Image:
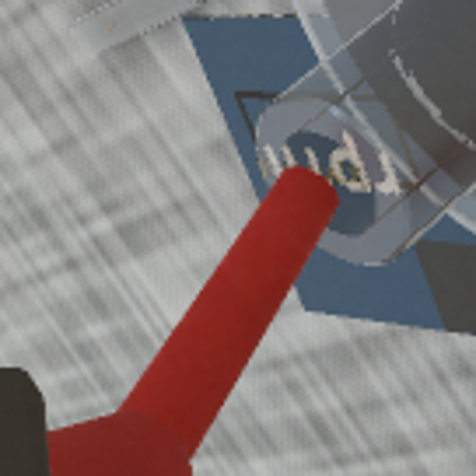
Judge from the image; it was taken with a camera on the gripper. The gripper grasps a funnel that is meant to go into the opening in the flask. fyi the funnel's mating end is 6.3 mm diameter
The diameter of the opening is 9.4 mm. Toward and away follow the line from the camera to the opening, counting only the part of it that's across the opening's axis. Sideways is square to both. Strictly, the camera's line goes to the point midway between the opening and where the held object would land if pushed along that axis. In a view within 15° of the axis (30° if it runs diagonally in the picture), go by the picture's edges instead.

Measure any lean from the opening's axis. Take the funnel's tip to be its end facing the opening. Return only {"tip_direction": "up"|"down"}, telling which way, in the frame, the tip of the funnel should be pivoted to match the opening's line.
{"tip_direction": "down"}
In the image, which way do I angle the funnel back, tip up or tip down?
Tip down
